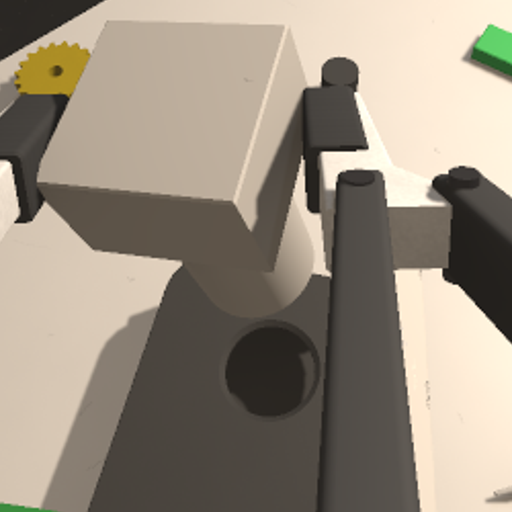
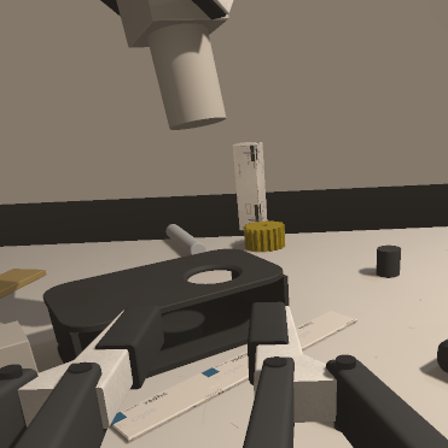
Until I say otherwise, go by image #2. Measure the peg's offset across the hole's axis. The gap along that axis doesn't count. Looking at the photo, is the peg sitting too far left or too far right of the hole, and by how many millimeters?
Too far right, 1 mm

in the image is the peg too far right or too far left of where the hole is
too far right

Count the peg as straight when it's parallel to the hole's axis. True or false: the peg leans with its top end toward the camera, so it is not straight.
False

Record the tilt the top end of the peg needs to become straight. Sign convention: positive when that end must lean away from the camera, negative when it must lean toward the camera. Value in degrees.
-9°

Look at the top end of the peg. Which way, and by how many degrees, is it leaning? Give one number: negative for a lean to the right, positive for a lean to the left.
+7°
